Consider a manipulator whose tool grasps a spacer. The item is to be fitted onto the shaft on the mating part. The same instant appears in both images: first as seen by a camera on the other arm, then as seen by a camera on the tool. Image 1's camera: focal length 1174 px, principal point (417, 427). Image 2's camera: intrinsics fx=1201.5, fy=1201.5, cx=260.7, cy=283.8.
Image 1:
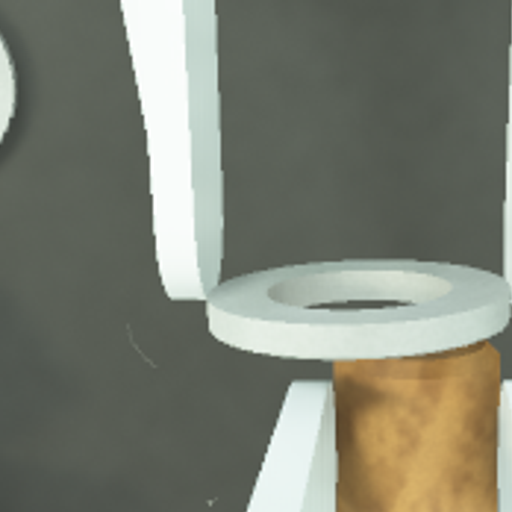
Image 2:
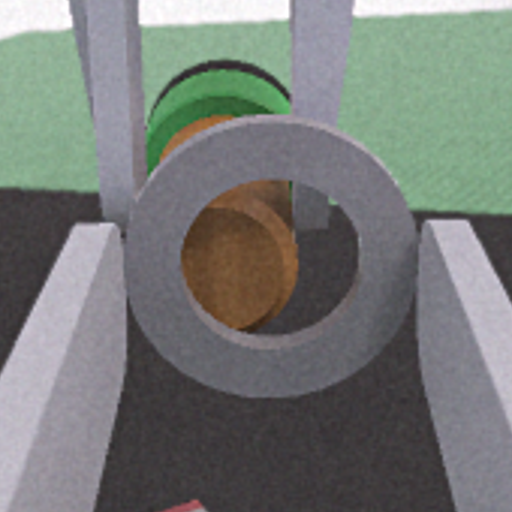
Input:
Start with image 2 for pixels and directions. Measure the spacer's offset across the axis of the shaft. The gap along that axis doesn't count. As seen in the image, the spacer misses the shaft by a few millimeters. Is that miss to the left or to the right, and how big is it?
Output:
To the right, 7.3 mm

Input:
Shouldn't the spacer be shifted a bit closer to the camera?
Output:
No
